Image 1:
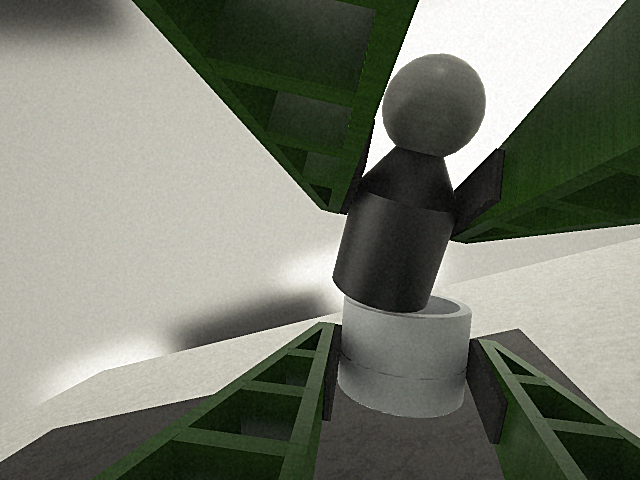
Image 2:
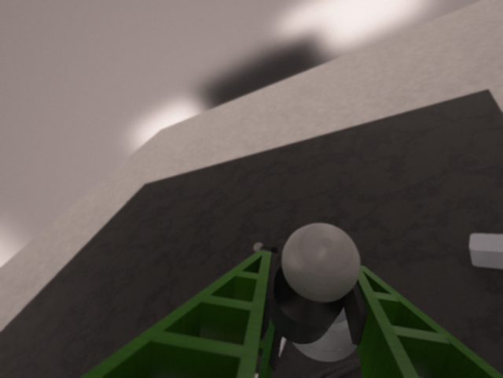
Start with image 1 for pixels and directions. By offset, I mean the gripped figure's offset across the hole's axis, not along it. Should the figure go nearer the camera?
No

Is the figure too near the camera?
Yes

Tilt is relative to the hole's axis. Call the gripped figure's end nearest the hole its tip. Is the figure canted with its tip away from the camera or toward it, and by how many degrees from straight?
Tip away from the camera, 11°

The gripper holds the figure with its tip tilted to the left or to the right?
The tip is tilted to the left.

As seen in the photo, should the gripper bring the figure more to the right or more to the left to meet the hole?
It should bring it more to the right.

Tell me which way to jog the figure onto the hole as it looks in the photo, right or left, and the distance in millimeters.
Right, 7.1 millimeters
